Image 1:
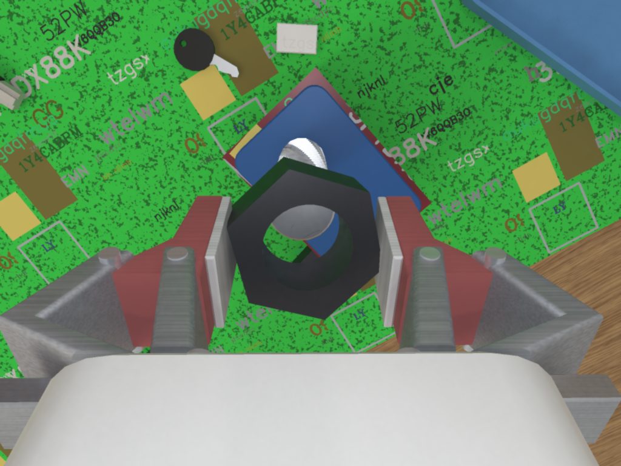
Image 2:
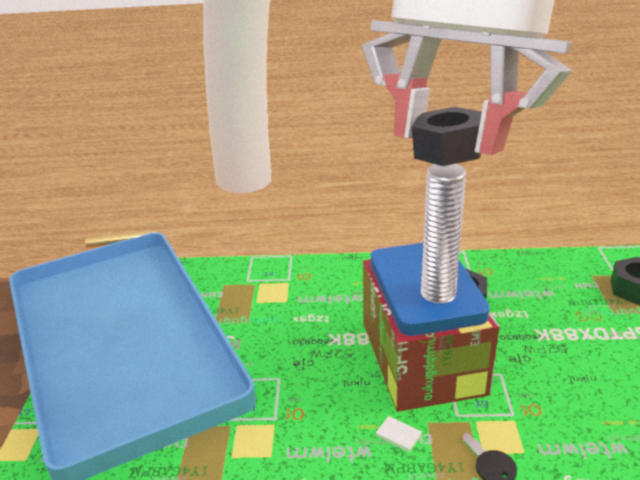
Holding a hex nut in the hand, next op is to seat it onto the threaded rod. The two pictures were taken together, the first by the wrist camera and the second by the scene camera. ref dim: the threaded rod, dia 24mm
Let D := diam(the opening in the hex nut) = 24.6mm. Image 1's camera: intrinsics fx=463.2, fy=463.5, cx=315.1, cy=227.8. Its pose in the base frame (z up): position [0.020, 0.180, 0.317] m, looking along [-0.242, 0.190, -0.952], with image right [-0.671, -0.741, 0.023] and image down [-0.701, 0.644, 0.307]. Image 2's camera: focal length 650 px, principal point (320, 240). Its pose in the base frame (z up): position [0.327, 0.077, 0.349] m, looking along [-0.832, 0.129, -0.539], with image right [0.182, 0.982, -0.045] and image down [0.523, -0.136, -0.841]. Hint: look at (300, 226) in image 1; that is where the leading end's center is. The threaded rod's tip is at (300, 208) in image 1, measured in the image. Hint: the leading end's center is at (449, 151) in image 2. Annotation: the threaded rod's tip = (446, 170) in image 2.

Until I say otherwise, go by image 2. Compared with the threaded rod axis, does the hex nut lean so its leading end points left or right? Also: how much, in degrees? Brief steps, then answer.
Leading end at (449, 151)
20 mm back along its center line: (448, 119)
If it were straight, that would be at (451, 120)
The difference has a component of 3.7 px left
At about 1.75 px/mm, that's 3.7 / 1.75 = 2.1 mm
Its tail end leans asin(2.1 / 20) = 6° that way, so its leading end points right
So: right, 6°

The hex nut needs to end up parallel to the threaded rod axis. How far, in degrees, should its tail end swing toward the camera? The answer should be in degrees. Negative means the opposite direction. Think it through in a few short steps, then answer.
Leading end at (449, 151)
20 mm back along its center line: (448, 119)
If it were straight, that would be at (451, 120)
The difference has a component of 0.5 px away from the camera
At about 0.66 px/mm, that's 0.5 / 0.66 = 0.8 mm
Its tail end leans asin(0.8 / 20) = 2° that way, so its leading end points toward the camera
So: 2

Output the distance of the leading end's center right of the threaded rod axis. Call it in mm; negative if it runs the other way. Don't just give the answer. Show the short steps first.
Leading end at (449, 151), threaded rod at (446, 170)
Gap along the axis ≈ 11.4 mm
Pushed straight on, it lands at (448, 168)
Its miss has a component of 1.8 px right
Scale that way ≈ 1.68 px/mm
Offset = 1.8 / 1.68 = 1.1 mm
So: 1.1

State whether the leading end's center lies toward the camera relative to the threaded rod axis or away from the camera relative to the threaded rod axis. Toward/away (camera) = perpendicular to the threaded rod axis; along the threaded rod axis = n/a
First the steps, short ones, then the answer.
Image 2: leading end at (449, 151), threaded rod at (446, 170)
Image 1: leading end at (300, 226), threaded rod at (300, 208)
Let g be the gap along the axis, d the offset away from image 2's camera, and s the offset to the right in image 2
s ≈ 1.1 mm
In image 2 it looks 11.3 mm out along the axis: 0.89 g + 0.45 d = 11.3
In image 1 it looks 5.6 mm out along the axis: 0.27 g + 0.89 d + 0.37 s = 5.6
Solving: g = 11.5 mm, d = 2.3 mm
So: away
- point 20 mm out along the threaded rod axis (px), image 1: (300, 226)
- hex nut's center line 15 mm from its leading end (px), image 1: (305, 242)
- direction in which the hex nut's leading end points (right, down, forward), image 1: [-0.14, -0.31, 0.94]
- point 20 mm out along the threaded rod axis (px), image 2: (448, 140)
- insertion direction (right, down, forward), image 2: [0.05, 0.84, 0.54]
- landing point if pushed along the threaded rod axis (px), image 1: (300, 215)
